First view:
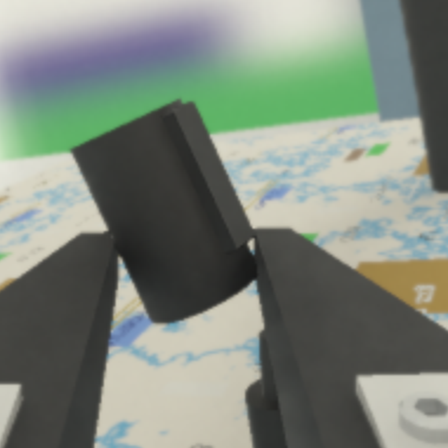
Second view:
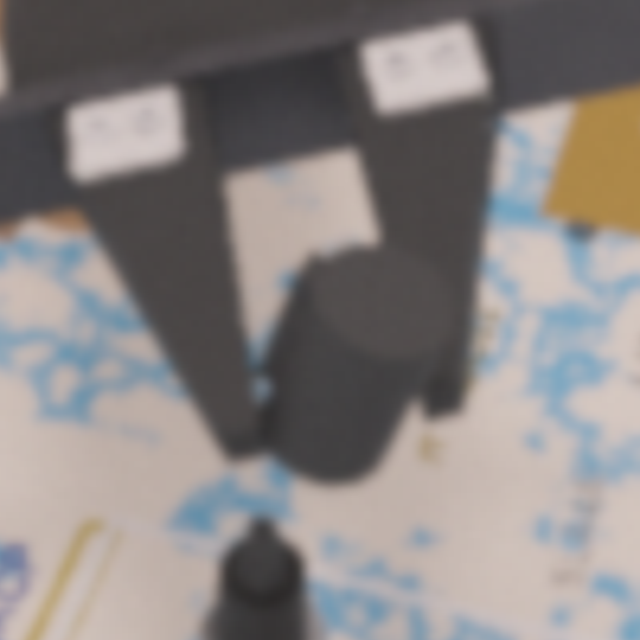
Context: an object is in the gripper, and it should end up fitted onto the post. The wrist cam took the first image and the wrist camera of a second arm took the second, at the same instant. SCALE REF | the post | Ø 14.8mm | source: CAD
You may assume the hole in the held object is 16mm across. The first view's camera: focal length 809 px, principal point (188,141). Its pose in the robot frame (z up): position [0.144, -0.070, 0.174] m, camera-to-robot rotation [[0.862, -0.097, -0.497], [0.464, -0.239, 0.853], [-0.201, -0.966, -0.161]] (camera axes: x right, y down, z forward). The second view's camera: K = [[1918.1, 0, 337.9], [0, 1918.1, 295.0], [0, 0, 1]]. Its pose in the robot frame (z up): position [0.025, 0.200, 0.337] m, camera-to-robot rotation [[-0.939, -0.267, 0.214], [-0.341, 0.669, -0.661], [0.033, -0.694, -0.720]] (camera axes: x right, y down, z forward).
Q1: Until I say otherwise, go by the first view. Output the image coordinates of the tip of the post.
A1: (271,332)
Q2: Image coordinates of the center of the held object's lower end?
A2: (205,295)
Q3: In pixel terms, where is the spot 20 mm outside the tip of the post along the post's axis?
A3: (249,220)
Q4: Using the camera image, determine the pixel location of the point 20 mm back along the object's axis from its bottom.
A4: (152,181)
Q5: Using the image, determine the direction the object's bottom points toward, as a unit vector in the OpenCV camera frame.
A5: [0.42, 0.91, 0.05]
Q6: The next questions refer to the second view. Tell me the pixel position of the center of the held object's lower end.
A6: (323,431)
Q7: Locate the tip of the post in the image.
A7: (262,526)
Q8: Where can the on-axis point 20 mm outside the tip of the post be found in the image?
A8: (263,435)
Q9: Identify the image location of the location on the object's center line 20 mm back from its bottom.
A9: (363,346)
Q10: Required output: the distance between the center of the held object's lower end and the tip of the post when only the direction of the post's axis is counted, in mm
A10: 11.2 mm
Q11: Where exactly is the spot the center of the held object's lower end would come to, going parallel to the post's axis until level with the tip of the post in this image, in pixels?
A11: (320,481)
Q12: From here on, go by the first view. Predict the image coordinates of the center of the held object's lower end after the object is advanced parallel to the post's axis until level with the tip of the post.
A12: (219,360)
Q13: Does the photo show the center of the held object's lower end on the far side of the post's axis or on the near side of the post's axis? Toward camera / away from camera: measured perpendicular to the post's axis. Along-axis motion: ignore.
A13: near side
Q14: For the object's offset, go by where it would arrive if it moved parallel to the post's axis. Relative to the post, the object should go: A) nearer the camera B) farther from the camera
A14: B
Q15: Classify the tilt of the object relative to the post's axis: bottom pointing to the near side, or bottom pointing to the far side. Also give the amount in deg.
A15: near side, 6.1 deg
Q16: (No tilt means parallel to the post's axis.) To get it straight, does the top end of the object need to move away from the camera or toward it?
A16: Toward
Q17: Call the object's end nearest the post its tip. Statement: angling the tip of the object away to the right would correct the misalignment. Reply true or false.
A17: false
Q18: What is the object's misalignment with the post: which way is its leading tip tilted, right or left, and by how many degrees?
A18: Right, 13.1 degrees
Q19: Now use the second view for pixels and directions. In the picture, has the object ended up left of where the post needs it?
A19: No
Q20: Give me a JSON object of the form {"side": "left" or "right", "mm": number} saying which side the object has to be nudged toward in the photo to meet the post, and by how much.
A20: {"side": "left", "mm": 8.1}
